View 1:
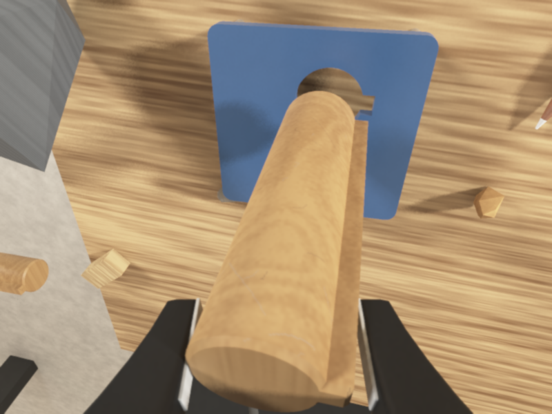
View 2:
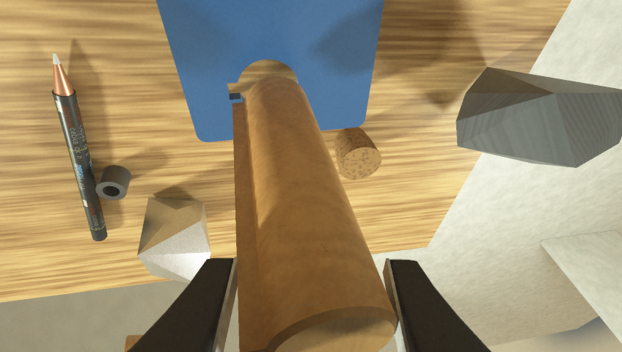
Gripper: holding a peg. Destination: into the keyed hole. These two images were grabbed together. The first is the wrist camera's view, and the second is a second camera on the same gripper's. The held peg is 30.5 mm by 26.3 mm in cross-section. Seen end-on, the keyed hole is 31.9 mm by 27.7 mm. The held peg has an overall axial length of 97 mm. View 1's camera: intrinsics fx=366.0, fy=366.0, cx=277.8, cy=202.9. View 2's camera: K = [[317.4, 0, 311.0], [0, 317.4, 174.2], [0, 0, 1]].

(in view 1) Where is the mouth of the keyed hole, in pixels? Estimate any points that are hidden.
(328, 102)
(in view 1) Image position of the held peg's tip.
(319, 123)
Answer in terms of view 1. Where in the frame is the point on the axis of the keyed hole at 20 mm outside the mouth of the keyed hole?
(323, 122)
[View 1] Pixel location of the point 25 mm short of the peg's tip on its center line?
(310, 160)
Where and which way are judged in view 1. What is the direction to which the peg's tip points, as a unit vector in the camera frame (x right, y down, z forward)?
[0.21, -0.64, 0.74]
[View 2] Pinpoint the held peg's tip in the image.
(275, 105)
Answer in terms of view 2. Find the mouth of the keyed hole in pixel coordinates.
(268, 88)
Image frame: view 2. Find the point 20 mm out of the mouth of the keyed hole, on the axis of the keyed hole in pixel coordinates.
(272, 112)
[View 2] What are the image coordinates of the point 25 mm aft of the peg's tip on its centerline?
(283, 138)
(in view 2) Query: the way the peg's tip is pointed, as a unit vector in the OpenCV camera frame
[-0.20, -0.64, 0.74]
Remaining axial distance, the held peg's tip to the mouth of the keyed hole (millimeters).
17.1 mm
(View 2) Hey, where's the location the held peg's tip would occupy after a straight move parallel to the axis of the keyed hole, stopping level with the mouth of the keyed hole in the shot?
(271, 84)
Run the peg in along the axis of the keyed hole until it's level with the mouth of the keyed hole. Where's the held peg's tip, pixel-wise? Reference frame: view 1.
(324, 106)
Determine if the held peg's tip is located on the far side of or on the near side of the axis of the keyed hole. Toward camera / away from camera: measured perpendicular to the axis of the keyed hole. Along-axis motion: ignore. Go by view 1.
Far side
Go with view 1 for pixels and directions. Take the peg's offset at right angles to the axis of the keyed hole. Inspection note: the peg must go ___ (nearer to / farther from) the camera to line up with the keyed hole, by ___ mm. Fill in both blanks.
Nearer to, 1.9 mm
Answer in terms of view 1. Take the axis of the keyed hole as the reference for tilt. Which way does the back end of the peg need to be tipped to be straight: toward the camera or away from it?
The back end needs to be tipped toward the camera.
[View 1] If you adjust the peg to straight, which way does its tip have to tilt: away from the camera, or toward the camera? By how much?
Away from the camera, 4 degrees
